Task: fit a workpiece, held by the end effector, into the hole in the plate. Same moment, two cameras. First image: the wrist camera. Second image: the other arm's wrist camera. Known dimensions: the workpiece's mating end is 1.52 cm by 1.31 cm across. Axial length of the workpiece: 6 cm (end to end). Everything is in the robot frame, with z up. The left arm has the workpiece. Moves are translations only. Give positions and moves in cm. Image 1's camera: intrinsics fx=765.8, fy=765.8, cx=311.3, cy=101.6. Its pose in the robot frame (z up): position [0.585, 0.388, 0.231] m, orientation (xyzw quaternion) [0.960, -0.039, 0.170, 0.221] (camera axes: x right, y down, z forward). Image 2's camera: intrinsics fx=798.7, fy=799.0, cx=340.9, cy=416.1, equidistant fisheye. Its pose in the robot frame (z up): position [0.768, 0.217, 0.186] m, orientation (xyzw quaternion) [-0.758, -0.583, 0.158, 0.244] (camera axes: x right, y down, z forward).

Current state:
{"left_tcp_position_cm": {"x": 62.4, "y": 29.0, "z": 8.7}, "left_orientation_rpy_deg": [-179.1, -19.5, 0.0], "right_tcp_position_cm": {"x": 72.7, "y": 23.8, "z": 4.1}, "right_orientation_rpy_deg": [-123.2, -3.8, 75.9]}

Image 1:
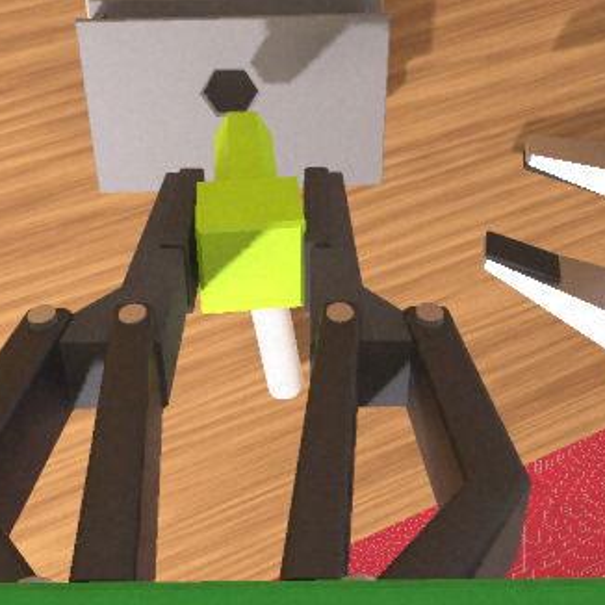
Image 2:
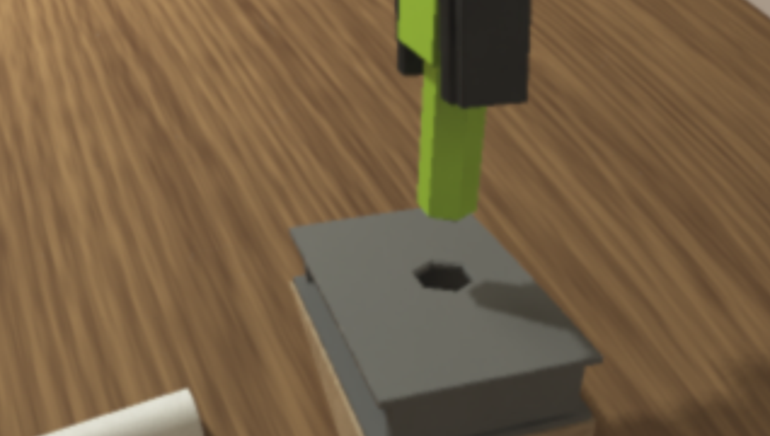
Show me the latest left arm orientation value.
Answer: [-179.1, -19.5, 0.0]

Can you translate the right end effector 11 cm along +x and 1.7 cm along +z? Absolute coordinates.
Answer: {"x": 83.7, "y": 23.8, "z": 5.8}
